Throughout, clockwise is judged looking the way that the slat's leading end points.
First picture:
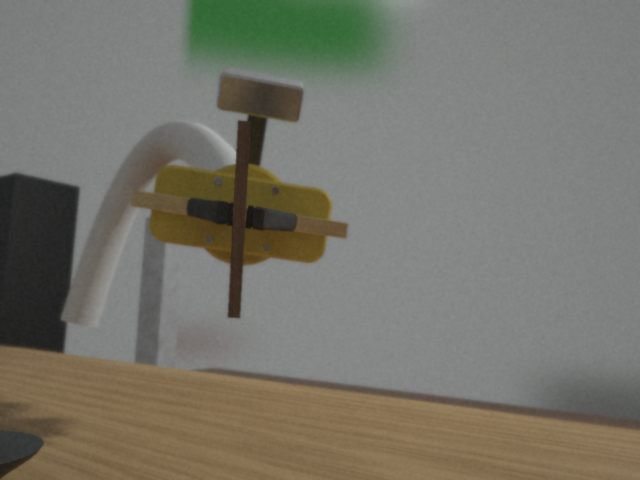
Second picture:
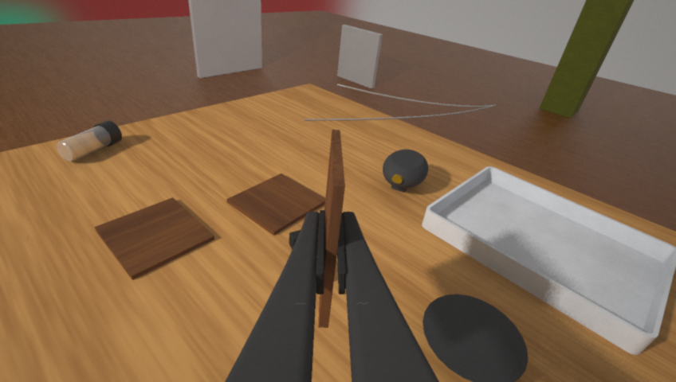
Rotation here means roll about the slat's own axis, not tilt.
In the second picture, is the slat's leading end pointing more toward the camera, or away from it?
Away

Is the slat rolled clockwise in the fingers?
Yes

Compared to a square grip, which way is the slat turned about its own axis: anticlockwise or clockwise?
Clockwise

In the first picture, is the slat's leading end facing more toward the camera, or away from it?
Toward
